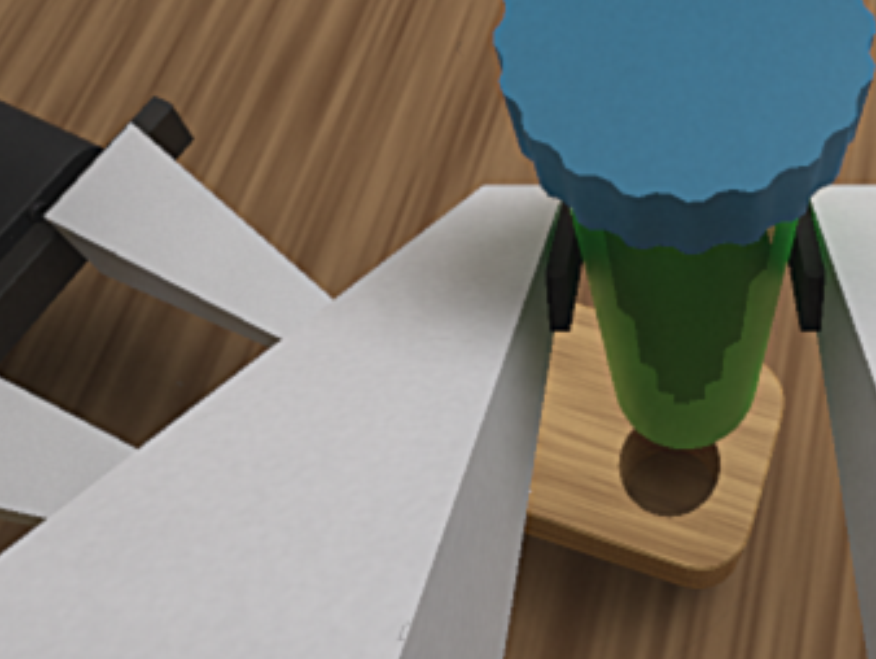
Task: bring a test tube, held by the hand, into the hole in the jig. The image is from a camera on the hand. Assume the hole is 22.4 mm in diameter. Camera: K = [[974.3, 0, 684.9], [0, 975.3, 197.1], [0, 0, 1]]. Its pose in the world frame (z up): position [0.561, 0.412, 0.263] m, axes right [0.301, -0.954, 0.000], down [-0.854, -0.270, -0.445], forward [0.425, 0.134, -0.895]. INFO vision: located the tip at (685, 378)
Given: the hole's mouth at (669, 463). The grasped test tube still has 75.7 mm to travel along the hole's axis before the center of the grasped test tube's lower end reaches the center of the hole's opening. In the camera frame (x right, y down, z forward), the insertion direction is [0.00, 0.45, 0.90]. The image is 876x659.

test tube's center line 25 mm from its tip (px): (685, 322)
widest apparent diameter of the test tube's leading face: 128 px
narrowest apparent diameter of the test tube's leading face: 125 px
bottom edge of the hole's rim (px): (669, 517)
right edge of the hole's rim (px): (720, 463)
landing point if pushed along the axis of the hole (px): (685, 475)
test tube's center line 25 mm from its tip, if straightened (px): (685, 322)
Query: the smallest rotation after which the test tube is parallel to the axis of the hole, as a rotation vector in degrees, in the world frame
[0, 0, 0]
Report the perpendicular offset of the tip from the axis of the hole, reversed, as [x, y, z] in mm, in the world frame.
[1.3, 4.0, 0.0]
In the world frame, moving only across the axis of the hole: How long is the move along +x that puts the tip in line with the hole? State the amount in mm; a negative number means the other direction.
1
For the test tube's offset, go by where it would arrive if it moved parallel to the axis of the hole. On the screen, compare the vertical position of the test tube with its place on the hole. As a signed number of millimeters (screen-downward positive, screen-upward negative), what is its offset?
+2 mm
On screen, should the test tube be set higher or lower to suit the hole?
higher
